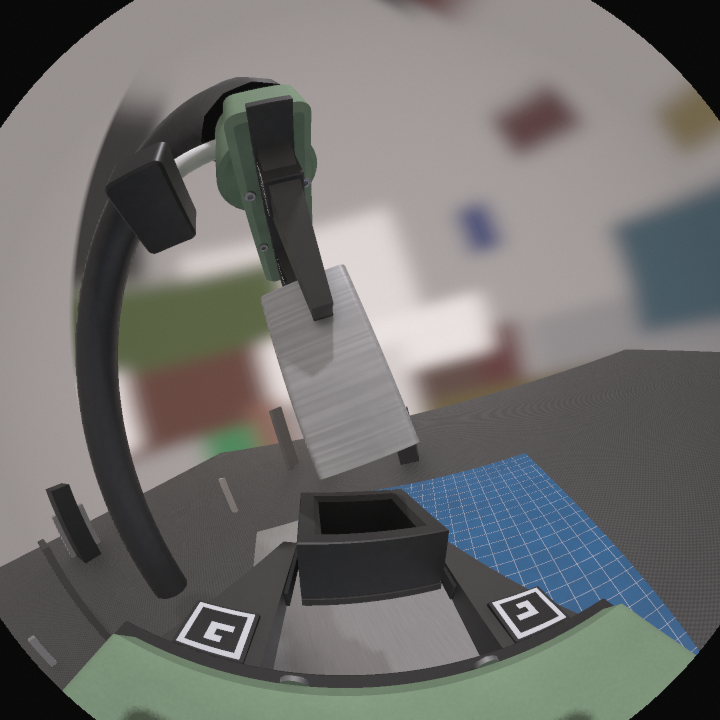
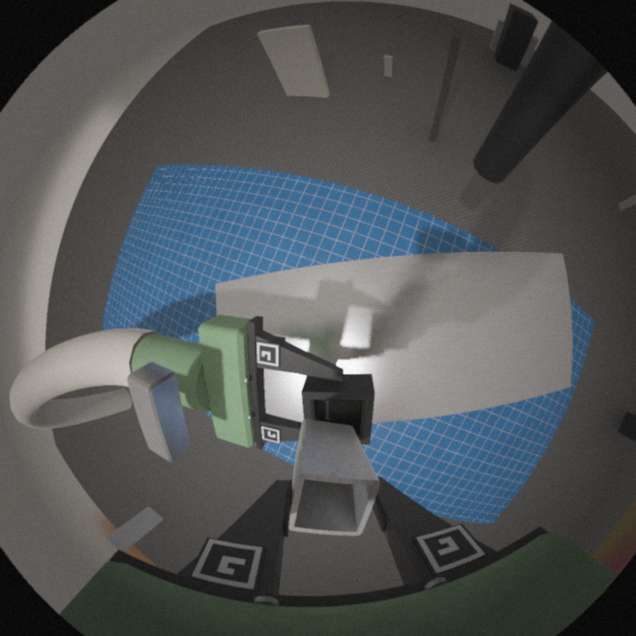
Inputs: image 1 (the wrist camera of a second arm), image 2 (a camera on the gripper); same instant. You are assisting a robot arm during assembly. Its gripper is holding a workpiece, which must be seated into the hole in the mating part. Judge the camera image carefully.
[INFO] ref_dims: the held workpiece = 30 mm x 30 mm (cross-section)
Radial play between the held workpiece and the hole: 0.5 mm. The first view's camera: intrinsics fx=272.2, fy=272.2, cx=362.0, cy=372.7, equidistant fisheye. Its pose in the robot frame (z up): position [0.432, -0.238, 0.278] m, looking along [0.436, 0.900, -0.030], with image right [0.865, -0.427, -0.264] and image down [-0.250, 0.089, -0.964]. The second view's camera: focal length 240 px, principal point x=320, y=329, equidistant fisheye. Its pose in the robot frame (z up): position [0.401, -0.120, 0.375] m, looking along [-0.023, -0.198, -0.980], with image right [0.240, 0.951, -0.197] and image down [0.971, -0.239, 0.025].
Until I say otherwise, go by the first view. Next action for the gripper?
Tilt the workpiece's rear end 22° to the right and 6° nearer to the camera, pivoting on its tip. Roll it 12° anticlockwise, as seen from its rear end. Move the workpiece 0.22 cm to the left and 0.69 cm further from the camera. Then guide it straight in.
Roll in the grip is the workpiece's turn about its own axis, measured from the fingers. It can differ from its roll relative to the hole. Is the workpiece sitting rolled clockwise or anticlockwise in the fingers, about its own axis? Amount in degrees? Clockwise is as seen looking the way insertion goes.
clockwise, 10°
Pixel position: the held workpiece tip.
x=370, y=456
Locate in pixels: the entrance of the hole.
x=362, y=510
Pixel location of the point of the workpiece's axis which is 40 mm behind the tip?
x=327, y=345
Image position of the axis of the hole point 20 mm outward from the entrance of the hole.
x=363, y=458
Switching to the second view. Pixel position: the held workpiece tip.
x=323, y=445
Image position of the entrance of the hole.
x=337, y=421
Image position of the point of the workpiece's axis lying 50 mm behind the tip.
x=330, y=495
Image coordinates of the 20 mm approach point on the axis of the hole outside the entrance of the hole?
x=335, y=442
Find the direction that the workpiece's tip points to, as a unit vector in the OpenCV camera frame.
[-0.04, 0.04, 1.00]
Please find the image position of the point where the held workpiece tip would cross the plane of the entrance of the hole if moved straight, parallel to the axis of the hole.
x=327, y=421
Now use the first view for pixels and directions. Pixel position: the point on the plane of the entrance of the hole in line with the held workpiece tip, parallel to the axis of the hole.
x=368, y=518
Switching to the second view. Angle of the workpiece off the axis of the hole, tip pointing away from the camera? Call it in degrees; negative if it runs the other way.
+22
